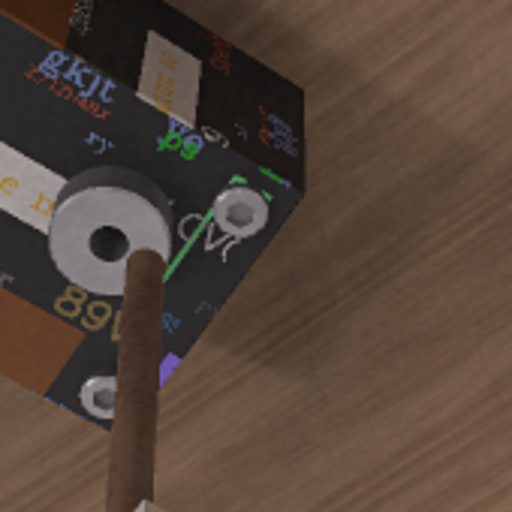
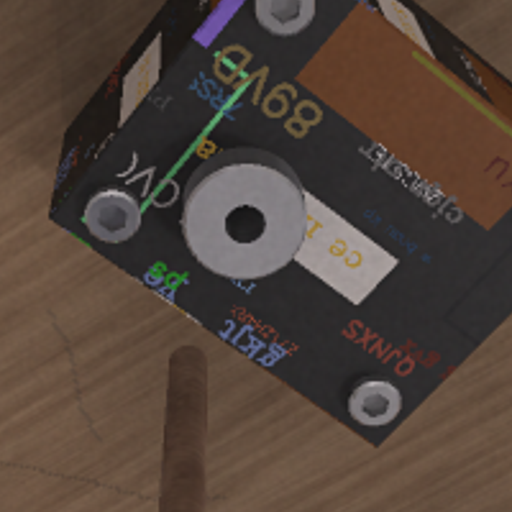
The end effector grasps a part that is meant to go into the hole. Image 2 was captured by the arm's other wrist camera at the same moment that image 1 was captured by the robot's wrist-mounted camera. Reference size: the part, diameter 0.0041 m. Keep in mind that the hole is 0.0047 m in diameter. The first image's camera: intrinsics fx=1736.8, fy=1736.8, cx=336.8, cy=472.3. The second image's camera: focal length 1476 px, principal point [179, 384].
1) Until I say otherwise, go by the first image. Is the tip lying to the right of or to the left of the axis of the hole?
right

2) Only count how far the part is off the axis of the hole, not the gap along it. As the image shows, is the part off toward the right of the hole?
Yes

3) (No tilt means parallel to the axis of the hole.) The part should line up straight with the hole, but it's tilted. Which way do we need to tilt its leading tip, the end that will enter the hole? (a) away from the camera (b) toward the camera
a

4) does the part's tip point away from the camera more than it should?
no

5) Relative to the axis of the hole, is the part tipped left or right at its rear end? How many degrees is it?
2.3° right

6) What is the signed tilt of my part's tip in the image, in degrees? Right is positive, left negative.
-2.3°

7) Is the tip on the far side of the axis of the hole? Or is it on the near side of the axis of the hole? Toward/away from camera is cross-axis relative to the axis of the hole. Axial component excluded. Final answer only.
near side

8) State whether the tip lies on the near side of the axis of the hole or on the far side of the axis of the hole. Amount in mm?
8.9 mm to the near side

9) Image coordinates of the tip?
[145, 265]

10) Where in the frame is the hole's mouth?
[109, 244]

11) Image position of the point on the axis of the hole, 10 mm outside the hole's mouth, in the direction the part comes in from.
[101, 287]

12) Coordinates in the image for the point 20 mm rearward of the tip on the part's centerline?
[137, 379]

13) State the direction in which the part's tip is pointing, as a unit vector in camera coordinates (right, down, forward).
[-0.05, -0.63, 0.77]

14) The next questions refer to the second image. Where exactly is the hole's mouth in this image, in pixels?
[245, 224]

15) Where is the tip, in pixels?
[188, 362]

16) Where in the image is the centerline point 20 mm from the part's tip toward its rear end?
[184, 453]

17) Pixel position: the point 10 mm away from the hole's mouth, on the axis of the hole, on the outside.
[248, 261]

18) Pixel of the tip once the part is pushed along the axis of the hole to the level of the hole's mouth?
[187, 283]

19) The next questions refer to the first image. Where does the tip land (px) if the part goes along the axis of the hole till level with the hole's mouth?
[157, 182]

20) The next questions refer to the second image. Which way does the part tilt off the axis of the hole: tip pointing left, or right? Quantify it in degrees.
1.1° right

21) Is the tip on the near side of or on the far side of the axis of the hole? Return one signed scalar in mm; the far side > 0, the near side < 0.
7.0

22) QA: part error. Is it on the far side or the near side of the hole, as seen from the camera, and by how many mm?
Far side, 7.0 mm
